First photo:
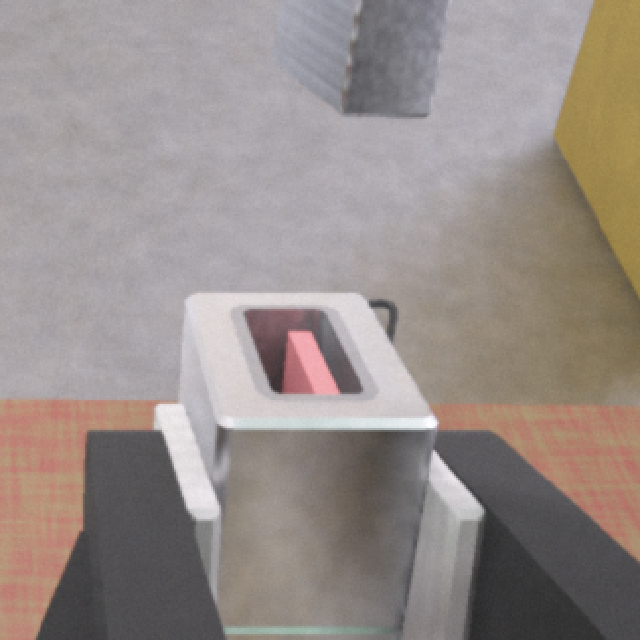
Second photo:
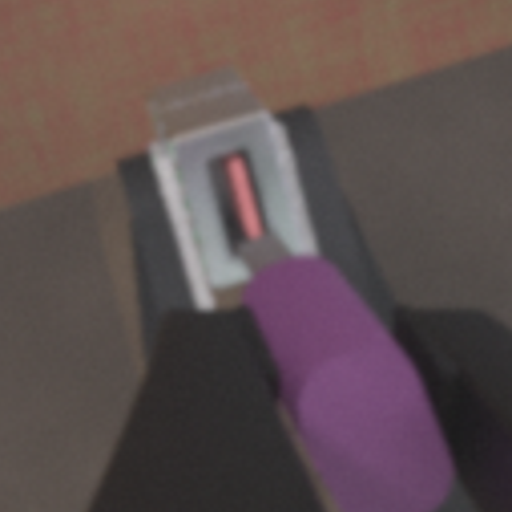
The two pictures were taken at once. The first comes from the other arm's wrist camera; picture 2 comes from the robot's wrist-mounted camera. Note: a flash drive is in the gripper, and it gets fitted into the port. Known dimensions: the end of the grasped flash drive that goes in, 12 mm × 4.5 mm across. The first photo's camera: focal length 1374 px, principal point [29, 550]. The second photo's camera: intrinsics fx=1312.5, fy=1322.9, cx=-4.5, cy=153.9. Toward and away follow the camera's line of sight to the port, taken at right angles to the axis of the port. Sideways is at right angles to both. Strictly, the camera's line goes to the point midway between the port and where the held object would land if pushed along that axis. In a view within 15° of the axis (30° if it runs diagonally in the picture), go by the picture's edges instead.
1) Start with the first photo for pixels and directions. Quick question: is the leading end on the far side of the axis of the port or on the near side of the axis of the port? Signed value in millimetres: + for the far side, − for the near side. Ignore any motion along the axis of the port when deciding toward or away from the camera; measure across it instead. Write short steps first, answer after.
The first photo: leading end at [345, 89], port at [299, 349]
The second photo: leading end at [275, 286], port at [239, 203]
Let g be the gap along the axis, d the offset away from the first photo's camera, and s the offset to the right in the first photo
s ≈ 0.9 mm
In the first photo it looks 13.0 mm out along the axis: 0.92 g + 0.38 d = 13.0
In the second photo it looks 9.3 mm out along the axis: 0.37 g - 0.85 d + 0.39 s = 9.3
Solving: g = 15.7 mm, d = -3.7 mm
Final answer: -3.7

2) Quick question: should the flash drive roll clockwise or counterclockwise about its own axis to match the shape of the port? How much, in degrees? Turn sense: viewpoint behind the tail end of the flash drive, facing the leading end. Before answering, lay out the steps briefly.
Across its leading end, its midline runs from [301, 88] to [387, 89]
Matched to the port, that would run from [300, 87] to [389, 91]
So it's rolled about 7° counterclockwise
Final answer: Clockwise, 7°

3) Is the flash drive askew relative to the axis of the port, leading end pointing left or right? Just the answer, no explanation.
Left

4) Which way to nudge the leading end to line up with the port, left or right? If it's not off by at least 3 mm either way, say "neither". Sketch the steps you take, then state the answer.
Leading end at [345, 89], port at [299, 349]
Gap along the axis ≈ 15.7 mm
Pushed straight in, it lands at [312, 377]
Its miss has a component of 15.3 px right
Scale that way ≈ 17.72 px/mm
Offset = 15.3 / 17.72 = 0.9 mm
Final answer: neither

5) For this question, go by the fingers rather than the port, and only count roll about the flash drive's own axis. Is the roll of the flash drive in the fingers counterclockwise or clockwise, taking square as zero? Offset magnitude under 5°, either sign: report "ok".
Counterclockwise
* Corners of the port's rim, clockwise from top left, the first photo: [241, 310], [323, 310], [366, 395], [272, 395]
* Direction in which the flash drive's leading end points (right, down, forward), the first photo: [-0.04, 0.86, 0.51]
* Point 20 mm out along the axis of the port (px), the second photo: [274, 268]
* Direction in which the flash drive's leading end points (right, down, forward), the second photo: [-0.04, -0.27, 0.96]
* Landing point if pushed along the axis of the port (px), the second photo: [248, 234]
